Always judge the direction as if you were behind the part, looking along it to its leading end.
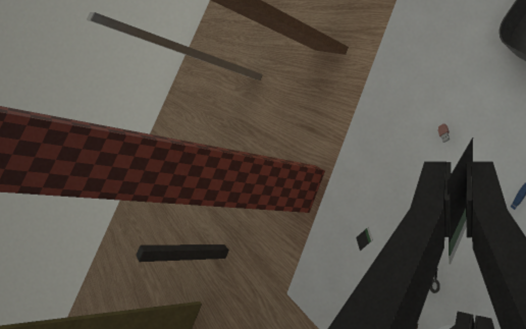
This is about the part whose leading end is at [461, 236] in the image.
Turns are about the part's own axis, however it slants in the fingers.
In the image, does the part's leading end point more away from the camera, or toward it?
Away
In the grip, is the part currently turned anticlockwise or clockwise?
Clockwise
